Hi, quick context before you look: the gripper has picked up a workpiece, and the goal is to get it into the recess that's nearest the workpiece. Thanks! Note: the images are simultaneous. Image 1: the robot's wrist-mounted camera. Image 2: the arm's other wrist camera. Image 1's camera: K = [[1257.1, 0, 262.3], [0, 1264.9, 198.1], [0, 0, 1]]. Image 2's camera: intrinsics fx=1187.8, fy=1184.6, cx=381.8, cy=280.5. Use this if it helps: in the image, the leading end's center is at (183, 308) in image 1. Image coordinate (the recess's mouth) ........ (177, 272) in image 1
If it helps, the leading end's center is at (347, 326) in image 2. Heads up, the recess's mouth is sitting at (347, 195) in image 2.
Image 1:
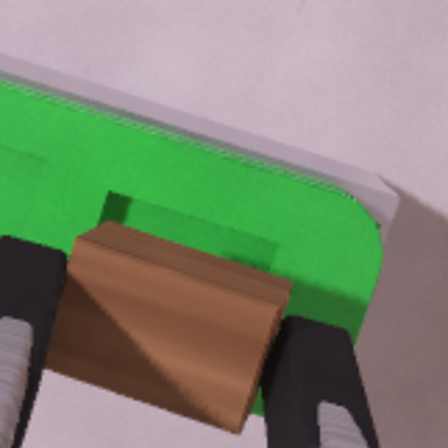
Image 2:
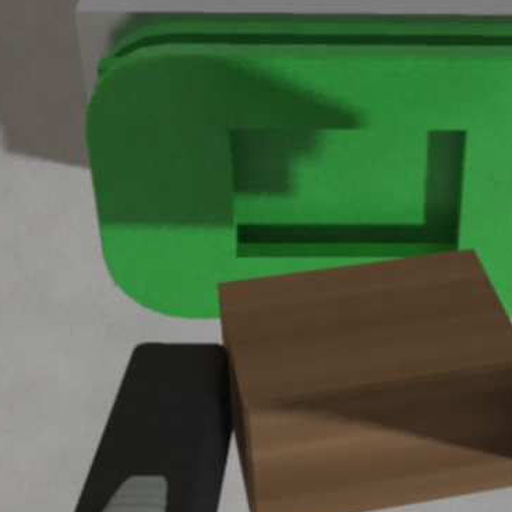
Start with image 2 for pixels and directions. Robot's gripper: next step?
Swing the workpiece's back end 12° to the left, pivoting on its leading end. Move the workpiece 0.9 mm toward the viewer. Then push it straight in.
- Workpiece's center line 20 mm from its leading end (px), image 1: (158, 336)
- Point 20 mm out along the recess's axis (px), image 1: (179, 302)
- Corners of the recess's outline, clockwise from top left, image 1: (108, 190), (280, 243), (244, 352), (73, 302)
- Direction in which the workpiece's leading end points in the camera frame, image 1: [0.11, -0.10, 0.99]
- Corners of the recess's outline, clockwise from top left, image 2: (227, 129), (467, 130), (457, 257), (235, 257)
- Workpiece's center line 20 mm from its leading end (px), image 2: (387, 445)
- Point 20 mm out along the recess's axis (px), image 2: (348, 284)
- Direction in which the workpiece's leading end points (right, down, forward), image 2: [-0.23, -0.59, 0.77]
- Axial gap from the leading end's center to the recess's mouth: 27.2 mm
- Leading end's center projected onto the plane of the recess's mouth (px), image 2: (346, 201)
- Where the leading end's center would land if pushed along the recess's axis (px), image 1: (179, 268)
